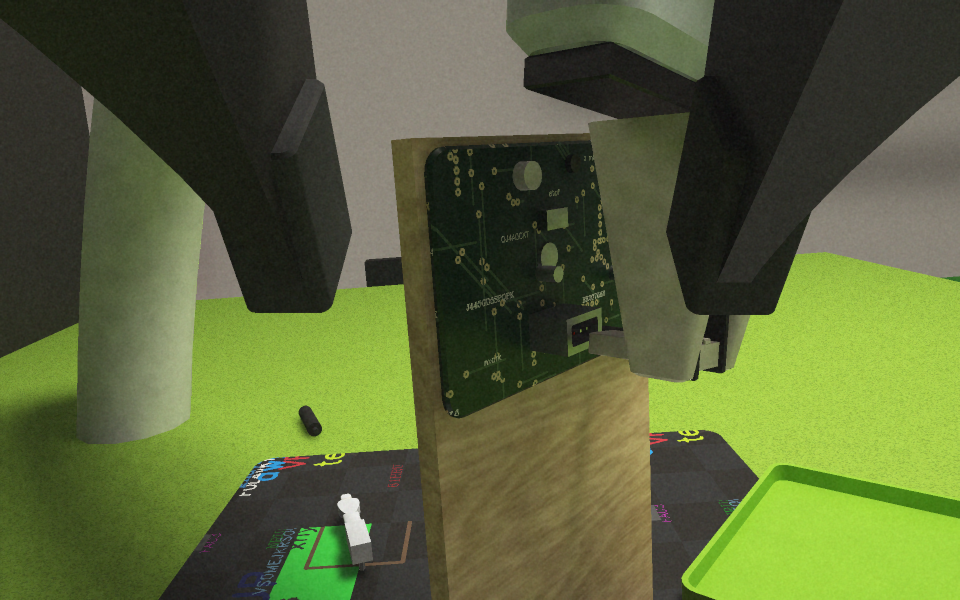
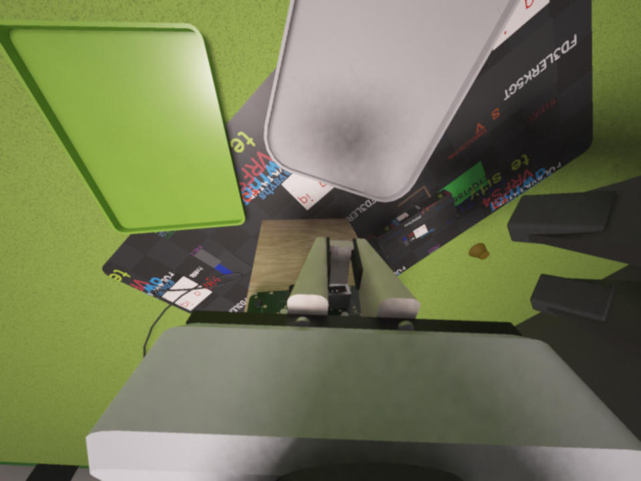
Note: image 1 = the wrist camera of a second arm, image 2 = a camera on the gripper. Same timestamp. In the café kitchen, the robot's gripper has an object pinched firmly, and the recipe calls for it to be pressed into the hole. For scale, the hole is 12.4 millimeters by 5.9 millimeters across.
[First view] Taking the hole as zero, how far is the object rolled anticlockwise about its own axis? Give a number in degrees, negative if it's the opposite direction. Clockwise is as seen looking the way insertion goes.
-9
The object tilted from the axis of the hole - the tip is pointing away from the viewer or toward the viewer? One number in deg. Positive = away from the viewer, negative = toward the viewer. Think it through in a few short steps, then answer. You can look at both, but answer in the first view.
If it were straight, the object would be seen about 58° from end-on
It's seen about 59° from end-on
Its rear end leans 59 - 58 = 1° away from the viewer, so its tip points toward the viewer
Answer: -1
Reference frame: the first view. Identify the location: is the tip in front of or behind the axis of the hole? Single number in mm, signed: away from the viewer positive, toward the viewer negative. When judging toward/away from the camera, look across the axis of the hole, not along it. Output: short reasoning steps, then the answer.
The first view: tip at x=600, y=341, hole at x=585, y=331
The second view: tip at x=337, y=281, hole at x=337, y=289
Let g be the gap along the axis, d the offset away from the first view's camera, and s the offset downward in the first view
s ≈ 2.0 mm
In the first view it looks 4.3 mm out along the axis: 0.84 g + 0.55 d = 4.3
In the second view it looks -0.3 mm across the axis (right is positive): -1.0 d + 0.01 s = -0.3
Solving: g = 4.9 mm, d = 0.3 mm
Answer: 0.3
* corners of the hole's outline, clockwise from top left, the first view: x=571, y=325, x=597, y=316, x=598, y=336, x=572, y=347
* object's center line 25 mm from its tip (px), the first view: x=690, y=354
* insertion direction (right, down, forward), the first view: [-0.74, -0.08, 0.67]
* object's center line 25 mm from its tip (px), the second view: x=340, y=249
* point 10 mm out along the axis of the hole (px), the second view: x=338, y=277
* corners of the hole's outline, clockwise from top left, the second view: x=327, y=286, x=345, y=285, x=347, y=291, x=328, y=293
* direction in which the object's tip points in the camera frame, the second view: [-0.03, 0.85, 0.53]
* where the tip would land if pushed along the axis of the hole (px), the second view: x=337, y=286
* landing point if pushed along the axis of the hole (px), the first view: x=584, y=338
